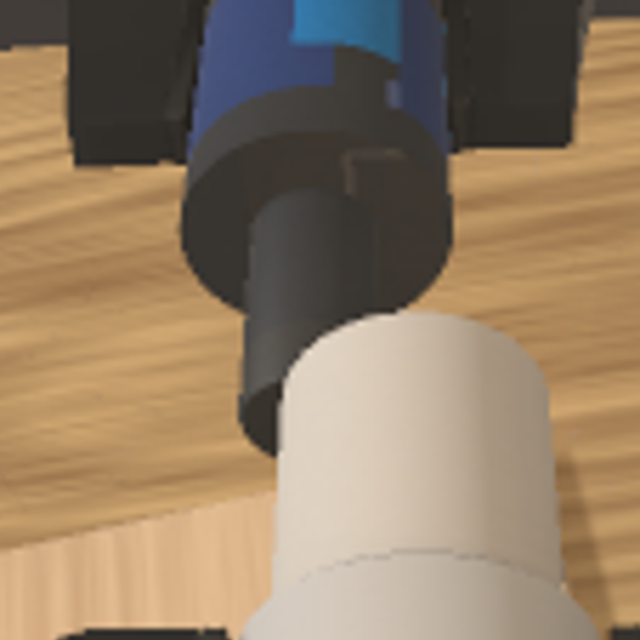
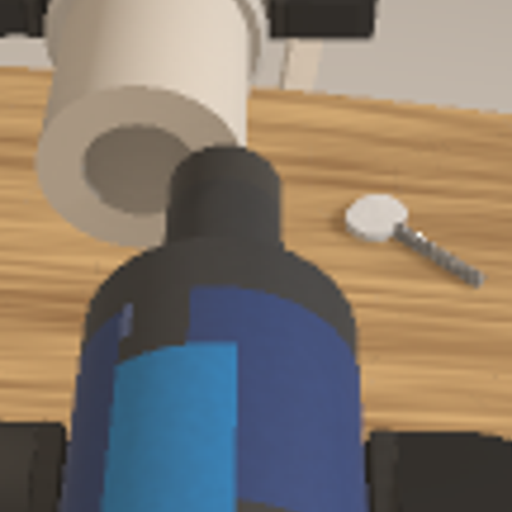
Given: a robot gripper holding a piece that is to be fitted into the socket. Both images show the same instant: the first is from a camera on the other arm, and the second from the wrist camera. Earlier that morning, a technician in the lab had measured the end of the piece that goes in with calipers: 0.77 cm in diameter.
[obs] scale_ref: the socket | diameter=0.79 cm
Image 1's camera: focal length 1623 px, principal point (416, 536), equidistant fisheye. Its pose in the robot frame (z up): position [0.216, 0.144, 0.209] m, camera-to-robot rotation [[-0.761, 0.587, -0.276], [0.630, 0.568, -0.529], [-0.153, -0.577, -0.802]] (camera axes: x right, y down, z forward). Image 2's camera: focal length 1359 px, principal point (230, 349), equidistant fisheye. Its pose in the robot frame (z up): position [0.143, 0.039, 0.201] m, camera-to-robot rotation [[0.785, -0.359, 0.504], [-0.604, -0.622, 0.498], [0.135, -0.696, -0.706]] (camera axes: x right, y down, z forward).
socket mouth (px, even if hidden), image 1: (415, 407)
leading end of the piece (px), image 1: (308, 422)
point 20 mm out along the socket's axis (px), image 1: (412, 164)
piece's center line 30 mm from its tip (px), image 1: (322, 76)
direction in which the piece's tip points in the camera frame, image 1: [0.02, 0.81, -0.59]
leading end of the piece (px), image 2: (225, 187)
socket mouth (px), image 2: (140, 171)
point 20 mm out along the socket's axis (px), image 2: (114, 395)
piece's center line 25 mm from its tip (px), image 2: (215, 477)
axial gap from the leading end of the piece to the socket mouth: 0 mm
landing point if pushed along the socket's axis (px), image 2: (225, 185)
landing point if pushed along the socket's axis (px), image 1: (308, 425)
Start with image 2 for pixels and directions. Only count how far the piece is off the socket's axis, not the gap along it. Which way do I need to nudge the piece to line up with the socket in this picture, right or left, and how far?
Left, 6 mm
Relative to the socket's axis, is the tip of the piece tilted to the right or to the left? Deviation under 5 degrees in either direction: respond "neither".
neither
